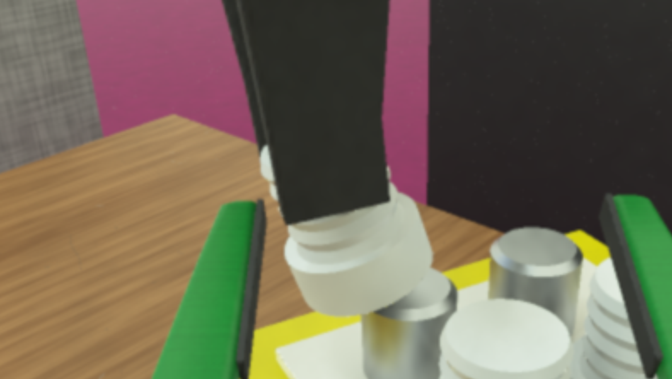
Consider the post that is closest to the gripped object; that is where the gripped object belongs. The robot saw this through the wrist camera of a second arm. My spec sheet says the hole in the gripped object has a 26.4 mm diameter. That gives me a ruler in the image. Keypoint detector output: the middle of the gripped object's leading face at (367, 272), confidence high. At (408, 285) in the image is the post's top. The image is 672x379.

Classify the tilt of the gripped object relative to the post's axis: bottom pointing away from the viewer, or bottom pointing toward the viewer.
Away
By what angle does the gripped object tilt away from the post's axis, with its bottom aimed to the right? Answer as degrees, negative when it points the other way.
17.1
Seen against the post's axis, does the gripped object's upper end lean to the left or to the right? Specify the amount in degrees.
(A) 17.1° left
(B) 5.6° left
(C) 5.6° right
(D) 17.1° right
A
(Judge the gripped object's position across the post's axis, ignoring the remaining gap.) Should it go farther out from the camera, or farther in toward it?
Farther out from the camera, 3.0 mm.
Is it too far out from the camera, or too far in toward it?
Too far in toward the camera, 3.0 mm.
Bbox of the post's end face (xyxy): [367, 264, 450, 309]
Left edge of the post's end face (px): (367, 286)
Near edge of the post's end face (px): (410, 309)
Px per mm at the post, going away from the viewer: 2.1
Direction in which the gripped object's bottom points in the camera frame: [0.33, 0.81, 0.49]
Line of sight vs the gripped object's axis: 57.6°
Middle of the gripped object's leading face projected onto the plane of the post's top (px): (368, 292)
